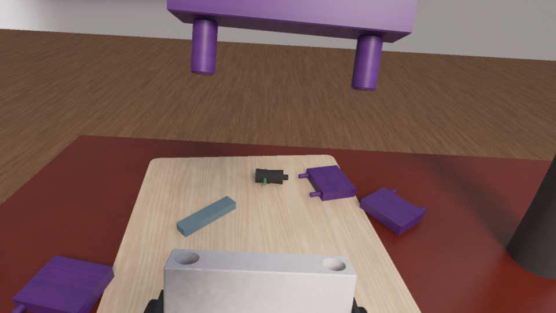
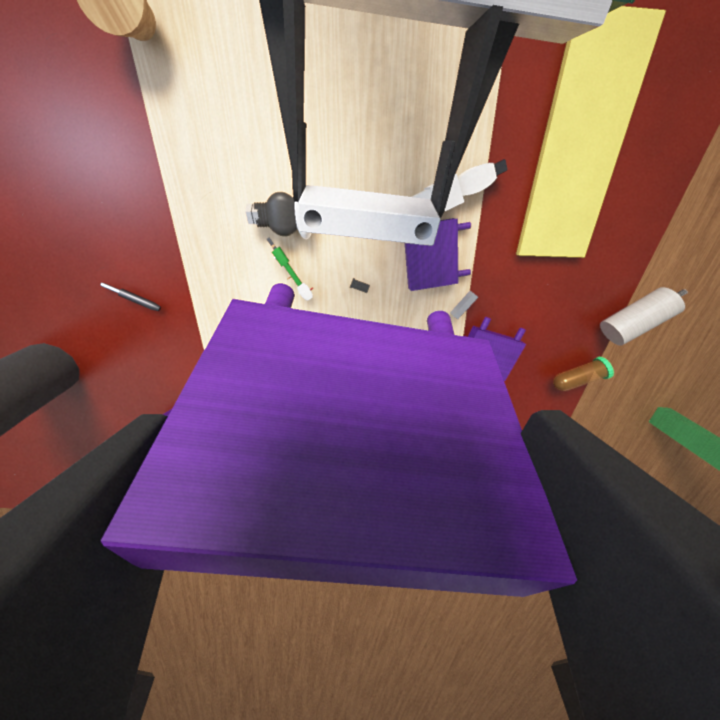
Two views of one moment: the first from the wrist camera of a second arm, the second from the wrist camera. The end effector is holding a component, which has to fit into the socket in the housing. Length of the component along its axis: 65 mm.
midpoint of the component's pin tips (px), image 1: (282, 82)
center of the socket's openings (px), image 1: (261, 261)
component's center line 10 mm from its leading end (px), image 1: (286, 45)
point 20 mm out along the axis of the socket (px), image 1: (265, 199)
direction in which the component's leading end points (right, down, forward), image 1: [-0.10, 0.98, 0.17]
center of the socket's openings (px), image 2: (368, 225)
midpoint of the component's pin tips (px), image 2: (362, 305)
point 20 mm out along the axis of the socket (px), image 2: (369, 246)
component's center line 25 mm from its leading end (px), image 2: (359, 370)
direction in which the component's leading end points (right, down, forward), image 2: [0.03, -0.72, 0.69]
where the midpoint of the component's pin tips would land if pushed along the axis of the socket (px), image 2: (362, 232)
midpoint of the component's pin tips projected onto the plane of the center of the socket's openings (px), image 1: (268, 256)

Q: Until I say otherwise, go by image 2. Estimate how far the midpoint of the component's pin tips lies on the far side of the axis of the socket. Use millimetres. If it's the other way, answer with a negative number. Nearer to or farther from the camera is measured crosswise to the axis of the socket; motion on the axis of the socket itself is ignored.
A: 2.7

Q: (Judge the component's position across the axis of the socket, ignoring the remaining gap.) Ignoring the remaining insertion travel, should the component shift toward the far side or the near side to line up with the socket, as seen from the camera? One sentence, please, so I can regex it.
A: It should shift toward the near side.

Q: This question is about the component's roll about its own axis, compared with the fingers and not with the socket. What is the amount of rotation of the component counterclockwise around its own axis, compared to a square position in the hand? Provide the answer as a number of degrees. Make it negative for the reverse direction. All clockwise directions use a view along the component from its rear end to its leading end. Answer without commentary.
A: -10

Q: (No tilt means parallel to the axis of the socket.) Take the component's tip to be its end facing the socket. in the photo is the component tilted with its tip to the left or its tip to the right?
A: right

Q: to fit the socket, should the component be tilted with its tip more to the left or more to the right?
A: left

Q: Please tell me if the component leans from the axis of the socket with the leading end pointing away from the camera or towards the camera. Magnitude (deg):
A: 3 deg towards

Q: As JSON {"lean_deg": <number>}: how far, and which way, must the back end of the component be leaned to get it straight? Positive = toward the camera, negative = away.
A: {"lean_deg": 3}

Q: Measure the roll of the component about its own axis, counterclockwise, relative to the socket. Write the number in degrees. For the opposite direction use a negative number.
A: -4

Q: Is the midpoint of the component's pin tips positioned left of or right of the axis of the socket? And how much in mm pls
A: 2.9 mm left

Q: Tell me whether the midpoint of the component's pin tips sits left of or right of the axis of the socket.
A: left
